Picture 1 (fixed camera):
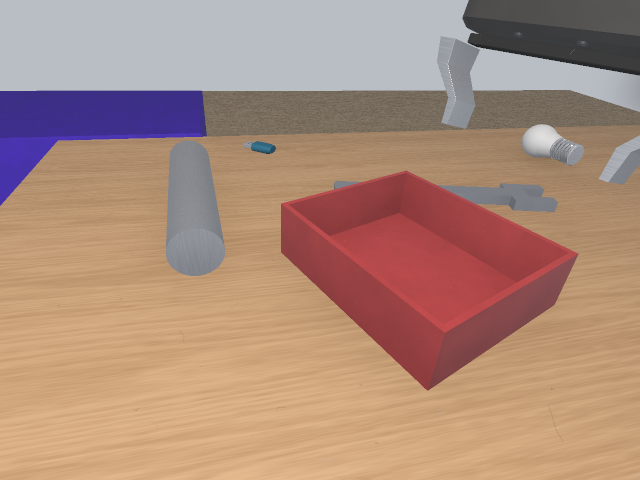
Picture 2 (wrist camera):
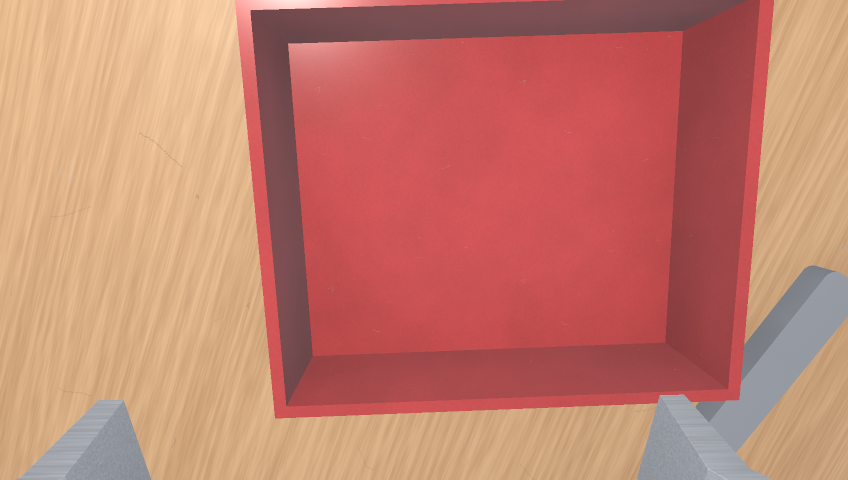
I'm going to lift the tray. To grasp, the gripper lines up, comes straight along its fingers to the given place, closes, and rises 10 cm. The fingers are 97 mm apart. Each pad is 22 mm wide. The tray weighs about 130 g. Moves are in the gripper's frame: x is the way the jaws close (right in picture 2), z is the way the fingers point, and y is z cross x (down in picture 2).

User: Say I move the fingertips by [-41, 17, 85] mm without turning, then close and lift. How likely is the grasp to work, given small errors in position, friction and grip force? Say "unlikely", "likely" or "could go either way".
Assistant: likely
